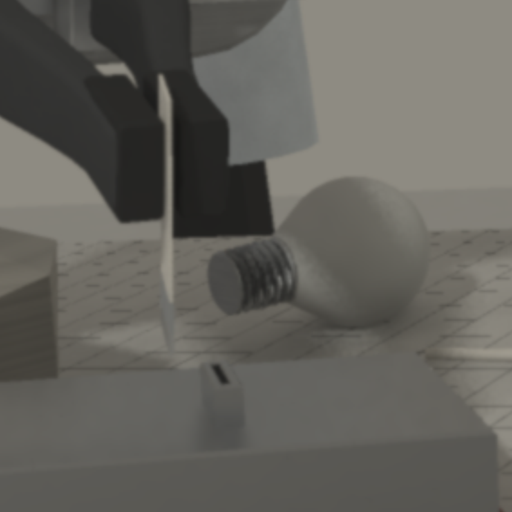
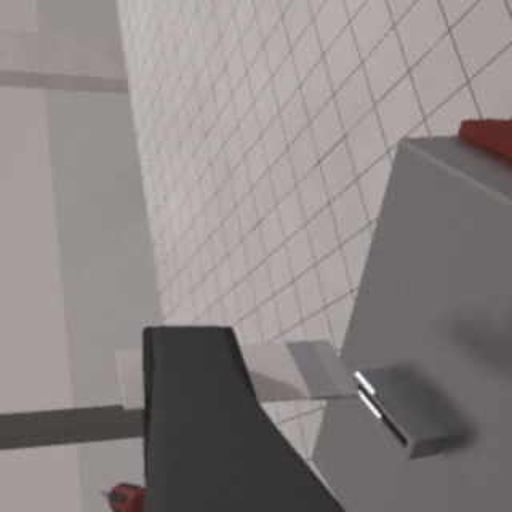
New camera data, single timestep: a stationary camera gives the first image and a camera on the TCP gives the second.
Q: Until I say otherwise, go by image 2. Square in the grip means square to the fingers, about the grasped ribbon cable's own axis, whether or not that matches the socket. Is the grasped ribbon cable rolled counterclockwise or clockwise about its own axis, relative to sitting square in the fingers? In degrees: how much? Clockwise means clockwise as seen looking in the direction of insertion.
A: clockwise, 11°
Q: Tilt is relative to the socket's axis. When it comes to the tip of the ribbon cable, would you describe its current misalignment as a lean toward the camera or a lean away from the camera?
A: Toward
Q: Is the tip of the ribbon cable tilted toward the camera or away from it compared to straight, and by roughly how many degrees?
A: Toward the camera, 7°
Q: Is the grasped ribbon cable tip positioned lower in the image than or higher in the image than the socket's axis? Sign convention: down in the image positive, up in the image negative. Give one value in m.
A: -0.011
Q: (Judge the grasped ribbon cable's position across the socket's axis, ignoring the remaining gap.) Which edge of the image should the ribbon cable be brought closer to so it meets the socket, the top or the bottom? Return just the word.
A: bottom
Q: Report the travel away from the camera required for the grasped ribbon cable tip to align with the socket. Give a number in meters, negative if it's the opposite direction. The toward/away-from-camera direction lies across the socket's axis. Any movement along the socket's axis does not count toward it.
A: 0.003
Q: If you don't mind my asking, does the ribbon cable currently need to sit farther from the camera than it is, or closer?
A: farther
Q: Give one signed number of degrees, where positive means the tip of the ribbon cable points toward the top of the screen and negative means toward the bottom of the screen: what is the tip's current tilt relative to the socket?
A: -5
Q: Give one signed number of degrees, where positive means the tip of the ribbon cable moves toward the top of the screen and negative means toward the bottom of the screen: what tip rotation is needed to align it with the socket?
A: 5
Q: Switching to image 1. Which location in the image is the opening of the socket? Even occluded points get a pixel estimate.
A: (221, 373)
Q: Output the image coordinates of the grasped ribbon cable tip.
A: (167, 338)
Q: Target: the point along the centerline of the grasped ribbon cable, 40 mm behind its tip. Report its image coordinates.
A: (165, 126)
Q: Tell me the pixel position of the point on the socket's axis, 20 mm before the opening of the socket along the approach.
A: (215, 266)
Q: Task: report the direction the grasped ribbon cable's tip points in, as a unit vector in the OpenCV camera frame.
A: [0.00, 0.95, 0.30]
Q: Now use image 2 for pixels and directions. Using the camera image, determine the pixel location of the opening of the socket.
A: (380, 413)
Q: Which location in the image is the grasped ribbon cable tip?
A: (343, 367)
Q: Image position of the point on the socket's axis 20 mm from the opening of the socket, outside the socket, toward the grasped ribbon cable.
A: (296, 427)
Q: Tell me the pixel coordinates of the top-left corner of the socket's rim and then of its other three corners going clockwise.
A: (357, 383), (406, 441), (404, 446), (356, 388)
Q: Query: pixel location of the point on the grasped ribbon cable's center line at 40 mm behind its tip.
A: (155, 377)
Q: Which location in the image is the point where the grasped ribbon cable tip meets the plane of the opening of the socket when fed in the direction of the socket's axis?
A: (377, 362)
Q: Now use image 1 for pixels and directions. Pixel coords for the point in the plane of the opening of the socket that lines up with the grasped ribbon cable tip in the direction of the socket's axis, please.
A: (169, 383)
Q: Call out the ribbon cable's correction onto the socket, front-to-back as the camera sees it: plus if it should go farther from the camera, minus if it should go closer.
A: +6 mm
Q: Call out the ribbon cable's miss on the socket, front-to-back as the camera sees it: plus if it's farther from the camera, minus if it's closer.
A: -6 mm
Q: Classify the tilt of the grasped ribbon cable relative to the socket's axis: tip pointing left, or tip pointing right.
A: left
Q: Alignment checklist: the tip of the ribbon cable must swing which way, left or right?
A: right
